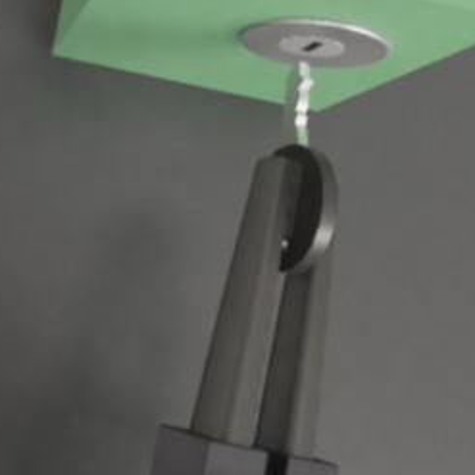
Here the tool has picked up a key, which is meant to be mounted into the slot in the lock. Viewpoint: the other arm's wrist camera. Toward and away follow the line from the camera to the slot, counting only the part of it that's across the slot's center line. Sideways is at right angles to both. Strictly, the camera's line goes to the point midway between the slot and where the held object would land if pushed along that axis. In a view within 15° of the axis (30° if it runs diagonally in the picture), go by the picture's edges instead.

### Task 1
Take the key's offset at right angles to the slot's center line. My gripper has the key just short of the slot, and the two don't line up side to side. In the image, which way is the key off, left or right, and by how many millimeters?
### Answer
Left, 1.6 mm

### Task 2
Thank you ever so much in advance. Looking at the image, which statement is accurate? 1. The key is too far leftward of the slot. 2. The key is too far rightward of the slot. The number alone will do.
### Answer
1

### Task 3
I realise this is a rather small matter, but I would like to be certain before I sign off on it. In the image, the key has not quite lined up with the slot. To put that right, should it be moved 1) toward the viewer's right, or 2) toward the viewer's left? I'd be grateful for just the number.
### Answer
1

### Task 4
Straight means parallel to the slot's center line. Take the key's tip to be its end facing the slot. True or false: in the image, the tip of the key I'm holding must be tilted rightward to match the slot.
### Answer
True

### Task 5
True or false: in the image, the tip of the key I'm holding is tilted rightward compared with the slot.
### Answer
False
